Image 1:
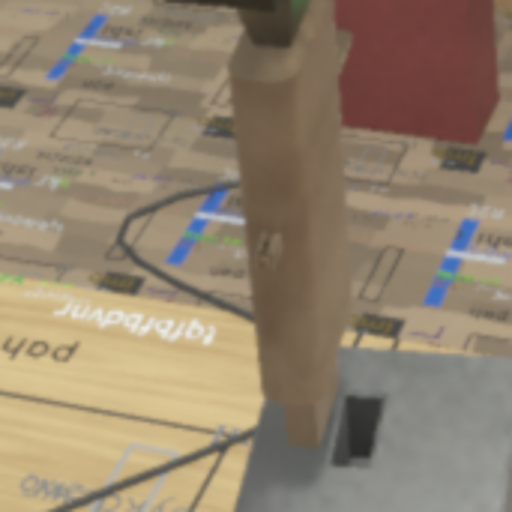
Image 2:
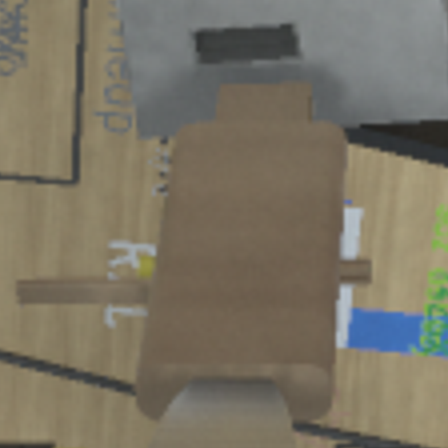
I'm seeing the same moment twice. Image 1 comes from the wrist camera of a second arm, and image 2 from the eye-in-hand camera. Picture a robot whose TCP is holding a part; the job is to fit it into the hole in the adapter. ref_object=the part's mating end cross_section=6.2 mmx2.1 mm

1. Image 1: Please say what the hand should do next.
Twist the part 3 deg counterclockwise, as seen from its back end. Shift the part 3 mm right and 1 mm to the far side. Then push it straight in.
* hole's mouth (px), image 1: [357, 428]
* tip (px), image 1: [314, 415]
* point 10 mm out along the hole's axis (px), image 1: [349, 319]
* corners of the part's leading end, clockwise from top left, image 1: [309, 382], [338, 385], [318, 450], [288, 447]
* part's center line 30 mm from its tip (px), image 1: [283, 49]
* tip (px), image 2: [266, 95]
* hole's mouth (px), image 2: [245, 46]
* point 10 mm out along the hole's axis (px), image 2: [235, 127]
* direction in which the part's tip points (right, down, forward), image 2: [0.06, -0.48, 0.87]
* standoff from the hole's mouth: 2 mm
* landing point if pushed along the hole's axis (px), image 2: [268, 78]
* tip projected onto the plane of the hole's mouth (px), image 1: [316, 438]
